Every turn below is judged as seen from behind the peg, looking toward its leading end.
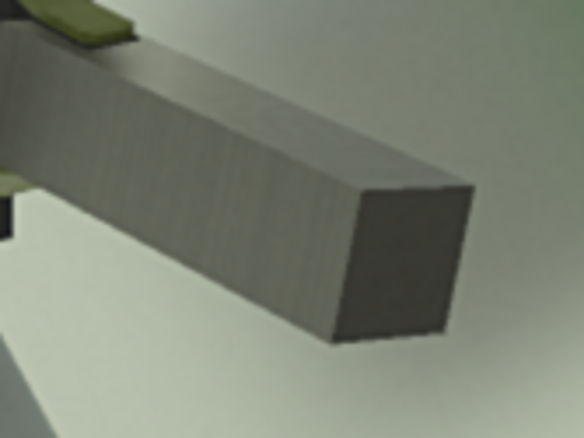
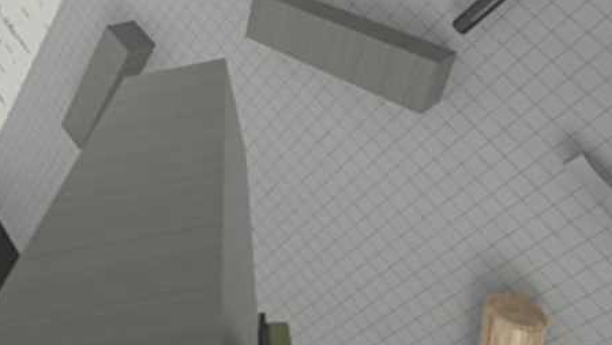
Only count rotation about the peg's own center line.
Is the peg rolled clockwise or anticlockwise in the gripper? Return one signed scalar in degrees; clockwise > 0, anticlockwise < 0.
-12

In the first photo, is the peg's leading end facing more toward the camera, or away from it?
Toward
